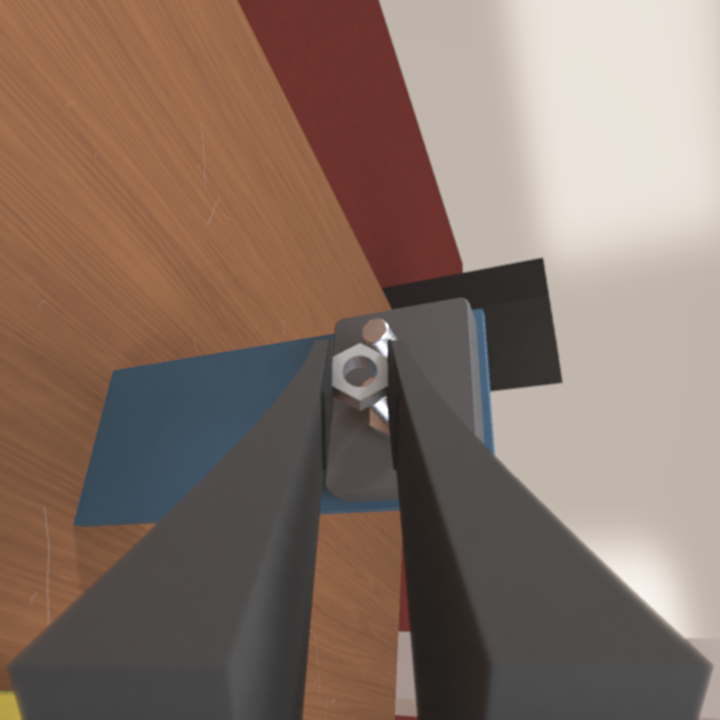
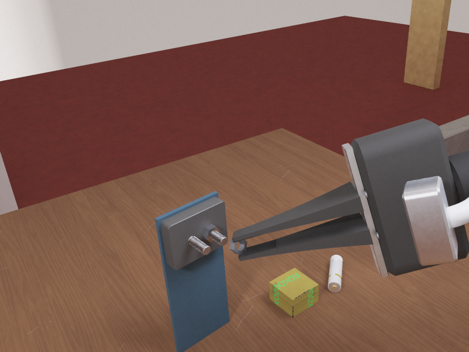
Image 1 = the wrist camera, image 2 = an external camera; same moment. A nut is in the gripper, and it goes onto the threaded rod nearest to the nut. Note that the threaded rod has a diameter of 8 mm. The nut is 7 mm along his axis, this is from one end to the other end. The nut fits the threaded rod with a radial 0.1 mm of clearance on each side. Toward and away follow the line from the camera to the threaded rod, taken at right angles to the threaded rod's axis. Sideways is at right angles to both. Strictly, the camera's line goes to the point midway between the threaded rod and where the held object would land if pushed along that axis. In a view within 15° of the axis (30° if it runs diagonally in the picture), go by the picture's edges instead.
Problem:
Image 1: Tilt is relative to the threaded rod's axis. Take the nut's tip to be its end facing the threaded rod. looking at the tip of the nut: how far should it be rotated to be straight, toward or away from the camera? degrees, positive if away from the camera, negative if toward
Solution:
-14°

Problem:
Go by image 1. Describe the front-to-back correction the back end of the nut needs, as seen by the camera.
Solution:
Leaning away from the camera

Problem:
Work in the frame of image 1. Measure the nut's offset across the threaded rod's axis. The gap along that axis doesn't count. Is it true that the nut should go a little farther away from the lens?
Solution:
Yes

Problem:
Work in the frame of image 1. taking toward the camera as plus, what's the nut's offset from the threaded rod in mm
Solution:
+3.0 mm

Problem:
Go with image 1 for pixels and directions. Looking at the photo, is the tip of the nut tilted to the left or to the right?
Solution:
To the left.

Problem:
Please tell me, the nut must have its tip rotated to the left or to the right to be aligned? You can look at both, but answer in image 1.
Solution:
To the right.
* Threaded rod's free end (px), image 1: (373, 390)
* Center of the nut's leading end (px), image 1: (359, 383)
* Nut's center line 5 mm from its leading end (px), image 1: (359, 374)
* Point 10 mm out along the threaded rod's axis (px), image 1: (359, 374)
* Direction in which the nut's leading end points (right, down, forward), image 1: [0.00, 0.45, 0.89]
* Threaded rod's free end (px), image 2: (224, 241)
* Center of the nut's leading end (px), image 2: (235, 245)
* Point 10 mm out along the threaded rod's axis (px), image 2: (231, 246)
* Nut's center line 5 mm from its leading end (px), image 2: (239, 245)
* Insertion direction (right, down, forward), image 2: [-0.64, -0.32, 0.70]
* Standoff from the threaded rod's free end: 11.4 mm
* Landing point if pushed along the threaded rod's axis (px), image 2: (227, 239)
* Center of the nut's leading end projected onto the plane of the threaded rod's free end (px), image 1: (375, 400)
